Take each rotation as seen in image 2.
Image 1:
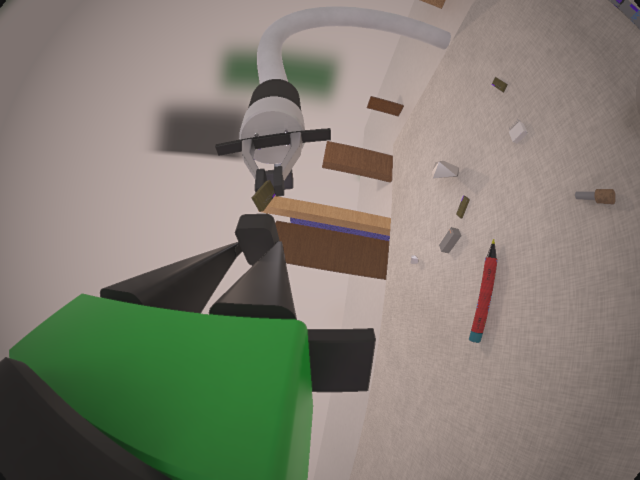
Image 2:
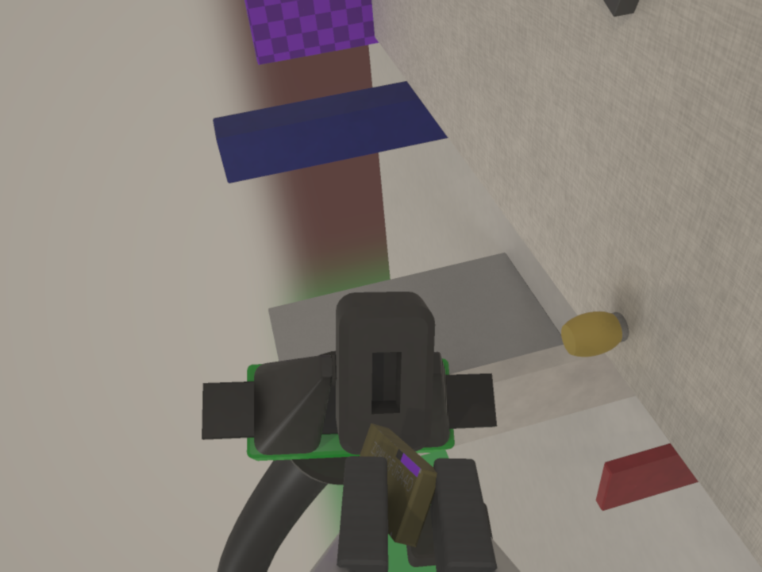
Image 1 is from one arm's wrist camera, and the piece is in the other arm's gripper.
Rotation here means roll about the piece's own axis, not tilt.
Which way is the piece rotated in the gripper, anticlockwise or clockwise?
Clockwise
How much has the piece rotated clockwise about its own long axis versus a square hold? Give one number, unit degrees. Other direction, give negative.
19
